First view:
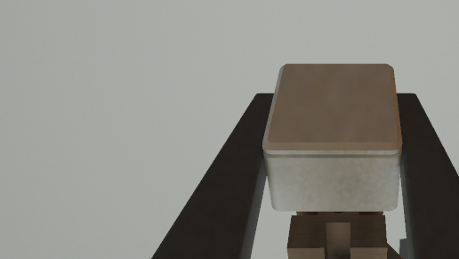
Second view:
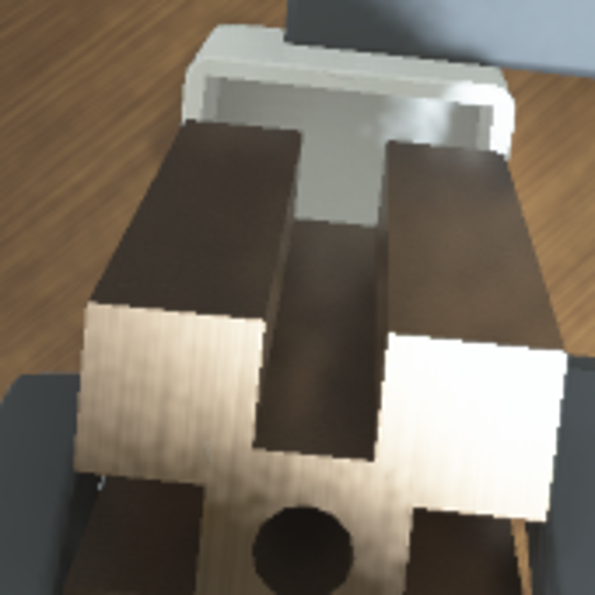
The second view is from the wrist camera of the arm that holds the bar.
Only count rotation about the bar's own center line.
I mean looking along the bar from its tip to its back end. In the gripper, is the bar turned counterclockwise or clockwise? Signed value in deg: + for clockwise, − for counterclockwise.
-7

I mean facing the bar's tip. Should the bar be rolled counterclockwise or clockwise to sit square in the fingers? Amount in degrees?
7 deg clockwise
